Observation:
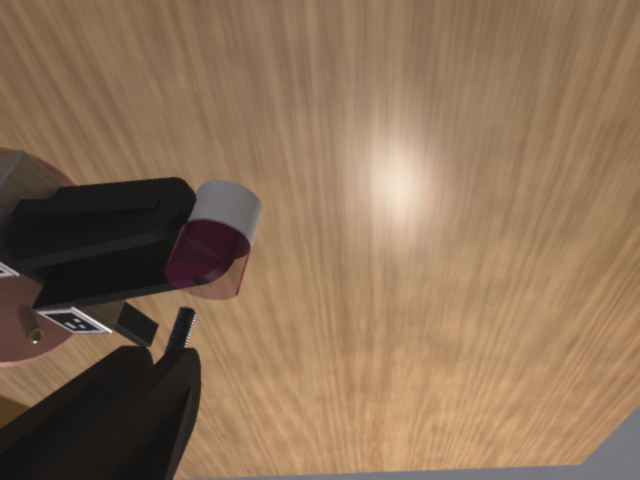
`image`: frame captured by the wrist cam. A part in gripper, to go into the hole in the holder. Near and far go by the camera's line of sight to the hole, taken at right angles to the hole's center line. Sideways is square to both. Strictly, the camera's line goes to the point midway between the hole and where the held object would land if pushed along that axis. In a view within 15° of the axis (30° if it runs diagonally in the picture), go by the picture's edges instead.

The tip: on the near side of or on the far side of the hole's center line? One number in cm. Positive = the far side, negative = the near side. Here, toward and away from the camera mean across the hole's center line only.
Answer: -0.3

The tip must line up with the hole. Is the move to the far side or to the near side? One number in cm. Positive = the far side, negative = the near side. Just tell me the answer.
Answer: 0.3
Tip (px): x=188, y=310
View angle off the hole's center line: 65°
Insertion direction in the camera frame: [0.16, -0.81, 0.56]

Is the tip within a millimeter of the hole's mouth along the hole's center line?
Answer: No
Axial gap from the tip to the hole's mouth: 0.9 cm
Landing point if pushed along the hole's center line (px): x=200, y=275
